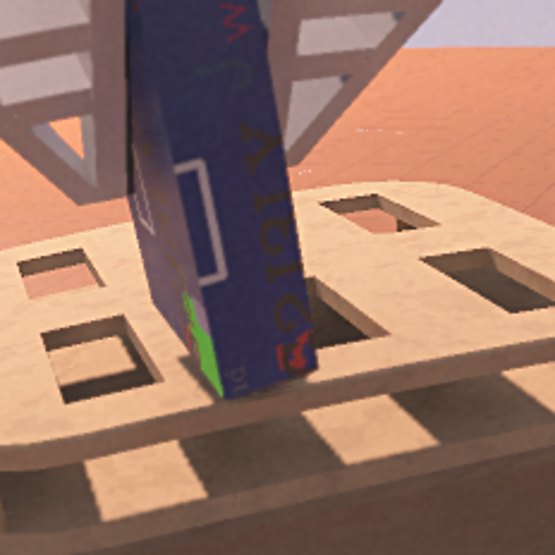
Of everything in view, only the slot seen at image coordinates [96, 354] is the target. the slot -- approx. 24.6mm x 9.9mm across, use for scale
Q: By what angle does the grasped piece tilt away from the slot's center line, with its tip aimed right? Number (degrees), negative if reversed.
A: 3

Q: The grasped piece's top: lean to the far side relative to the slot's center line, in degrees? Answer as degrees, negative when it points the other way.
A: -7

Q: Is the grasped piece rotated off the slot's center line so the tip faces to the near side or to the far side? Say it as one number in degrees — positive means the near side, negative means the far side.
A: -7

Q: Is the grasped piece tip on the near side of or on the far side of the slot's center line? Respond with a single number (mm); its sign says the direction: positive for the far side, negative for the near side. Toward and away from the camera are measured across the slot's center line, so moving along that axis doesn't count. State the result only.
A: -10.8

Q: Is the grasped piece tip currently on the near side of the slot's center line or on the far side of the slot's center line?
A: Near side

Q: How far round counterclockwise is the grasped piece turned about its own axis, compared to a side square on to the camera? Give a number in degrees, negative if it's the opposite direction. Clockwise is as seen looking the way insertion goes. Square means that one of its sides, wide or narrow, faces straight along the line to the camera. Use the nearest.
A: 14

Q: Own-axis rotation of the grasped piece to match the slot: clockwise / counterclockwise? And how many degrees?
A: 3 degrees clockwise

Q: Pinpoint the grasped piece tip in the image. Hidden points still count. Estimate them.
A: x=230, y=340

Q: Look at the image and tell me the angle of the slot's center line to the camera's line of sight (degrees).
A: 71

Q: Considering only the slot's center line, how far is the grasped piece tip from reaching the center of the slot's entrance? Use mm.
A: 2.8 mm

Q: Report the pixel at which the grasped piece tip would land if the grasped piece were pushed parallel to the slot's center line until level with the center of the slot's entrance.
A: x=234, y=367
